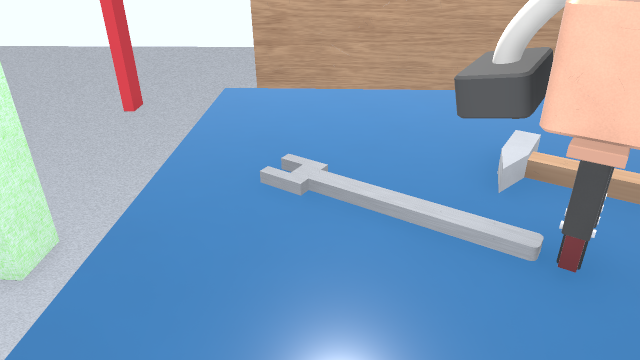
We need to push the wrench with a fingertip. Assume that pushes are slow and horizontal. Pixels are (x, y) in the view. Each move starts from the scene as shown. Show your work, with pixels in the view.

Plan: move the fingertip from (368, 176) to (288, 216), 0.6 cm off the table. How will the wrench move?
Center of mass: (376, 198)
Looking along the push, its line passes 2.5 cm right of the center of mass.
Pushing on the right turns it counterclockwise.
Answer: It slides, and turns counterclockwise by about 35° (seen from above).

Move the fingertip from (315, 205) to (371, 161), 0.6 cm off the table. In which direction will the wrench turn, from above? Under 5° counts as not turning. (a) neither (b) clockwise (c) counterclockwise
Center of mass: (376, 198)
Looking along the push, its line passes 3.1 cm left of the center of mass.
Pushing on the left turns it clockwise.
Answer: b

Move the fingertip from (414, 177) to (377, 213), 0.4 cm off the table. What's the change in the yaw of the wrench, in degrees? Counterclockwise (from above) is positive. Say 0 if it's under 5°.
Center of mass: (376, 198)
Looking along the push, its line passes 1.0 cm left of the center of mass.
Pushing on the left turns it clockwise.
Answer: -21

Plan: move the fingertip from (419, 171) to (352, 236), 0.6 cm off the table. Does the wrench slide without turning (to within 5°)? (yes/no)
Center of mass: (376, 198)
Looking along the push, its line passes 1.0 cm left of the center of mass.
Pushing on the left turns it clockwise.
Answer: no

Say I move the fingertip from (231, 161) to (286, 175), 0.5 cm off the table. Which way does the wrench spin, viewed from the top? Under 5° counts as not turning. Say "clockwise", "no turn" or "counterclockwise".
Center of mass: (376, 198)
The line of the push goes through the center of mass.
That leaves almost no lever to turn it.
Answer: no turn
